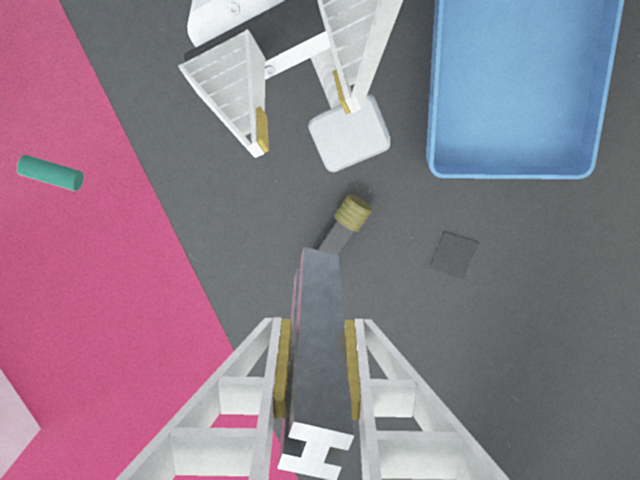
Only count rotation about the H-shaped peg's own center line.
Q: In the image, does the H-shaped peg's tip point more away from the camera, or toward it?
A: away

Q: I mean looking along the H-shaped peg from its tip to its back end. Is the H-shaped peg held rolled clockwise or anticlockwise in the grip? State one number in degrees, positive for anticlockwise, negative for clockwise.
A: 15

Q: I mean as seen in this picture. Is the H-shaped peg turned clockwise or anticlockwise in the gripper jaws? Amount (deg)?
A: 15° clockwise

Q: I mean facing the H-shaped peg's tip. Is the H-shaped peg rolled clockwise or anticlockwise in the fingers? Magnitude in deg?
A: 15° anticlockwise
